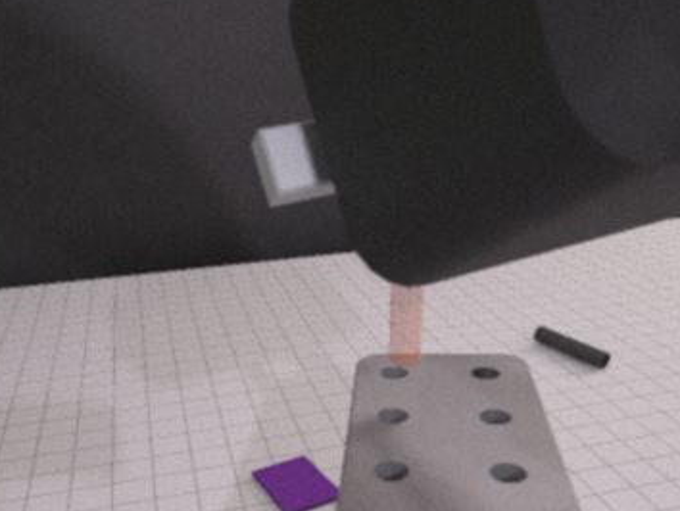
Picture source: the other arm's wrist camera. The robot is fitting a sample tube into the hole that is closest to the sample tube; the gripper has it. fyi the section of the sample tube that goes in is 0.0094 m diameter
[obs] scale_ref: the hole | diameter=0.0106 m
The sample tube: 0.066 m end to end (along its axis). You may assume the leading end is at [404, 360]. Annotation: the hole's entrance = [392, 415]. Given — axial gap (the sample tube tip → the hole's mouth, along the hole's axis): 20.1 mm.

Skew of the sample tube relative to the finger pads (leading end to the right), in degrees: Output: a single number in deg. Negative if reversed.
-4
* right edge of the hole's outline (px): [408, 416]
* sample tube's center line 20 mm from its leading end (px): [406, 296]
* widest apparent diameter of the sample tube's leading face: 28 px
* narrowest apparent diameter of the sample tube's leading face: 12 px
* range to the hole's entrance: 22.3 cm
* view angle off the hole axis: 62°
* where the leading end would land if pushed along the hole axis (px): [403, 418]
